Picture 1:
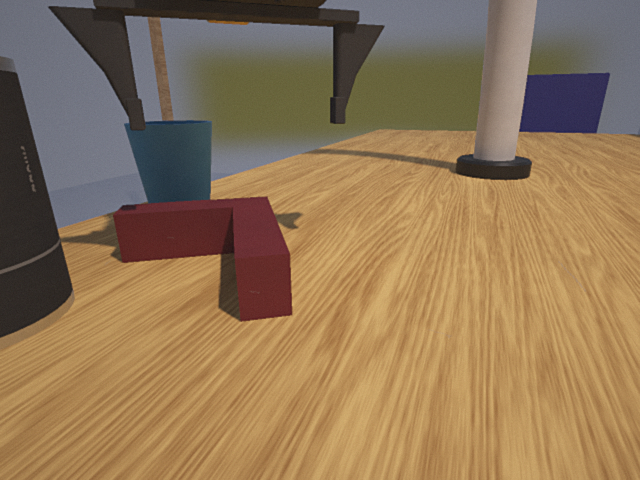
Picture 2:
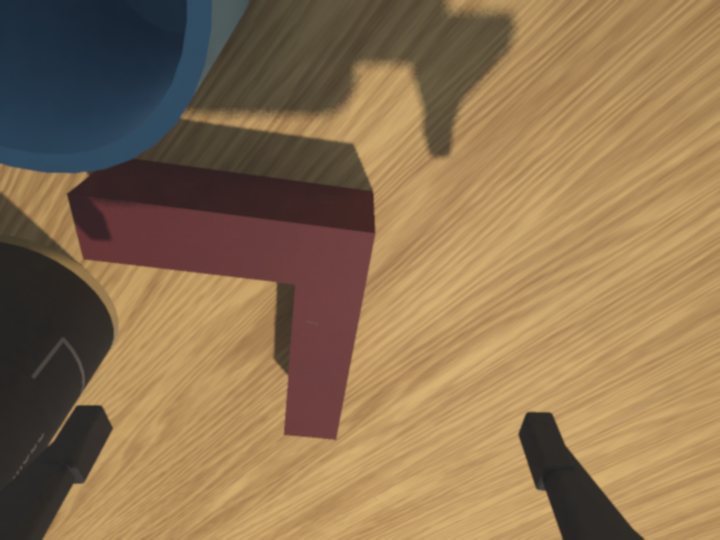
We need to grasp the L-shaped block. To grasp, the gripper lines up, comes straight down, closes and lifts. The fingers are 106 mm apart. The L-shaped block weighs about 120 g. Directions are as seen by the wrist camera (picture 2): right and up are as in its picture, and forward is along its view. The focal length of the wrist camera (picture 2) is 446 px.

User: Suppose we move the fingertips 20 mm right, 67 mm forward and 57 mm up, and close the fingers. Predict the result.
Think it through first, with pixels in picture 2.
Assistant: Open fingertips: (250, 222) and (511, 227)
Their height above the table: -8 mm
Way in: a finger hits the L-shaped block at (223, 268).
Answer: A finger hits the L-shaped block on the way in.

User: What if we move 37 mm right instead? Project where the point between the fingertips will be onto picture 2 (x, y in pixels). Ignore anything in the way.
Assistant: (460, 419)

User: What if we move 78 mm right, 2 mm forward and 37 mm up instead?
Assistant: (613, 277)
